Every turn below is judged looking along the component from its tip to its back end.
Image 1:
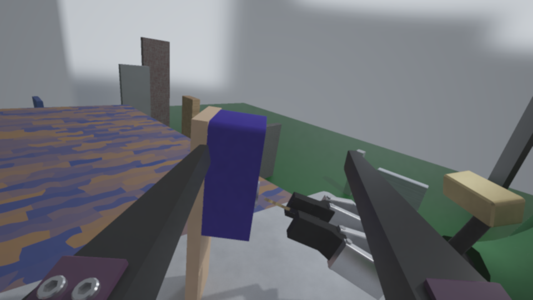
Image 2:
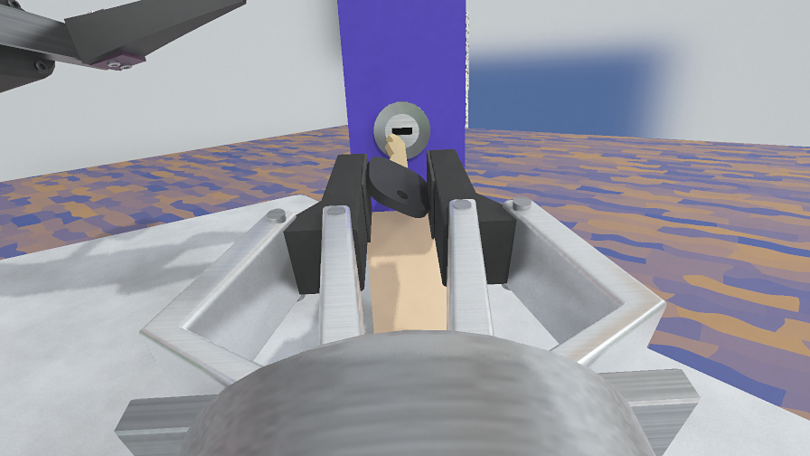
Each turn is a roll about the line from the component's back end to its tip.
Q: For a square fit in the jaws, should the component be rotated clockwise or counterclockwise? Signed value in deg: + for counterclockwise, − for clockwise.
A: -31
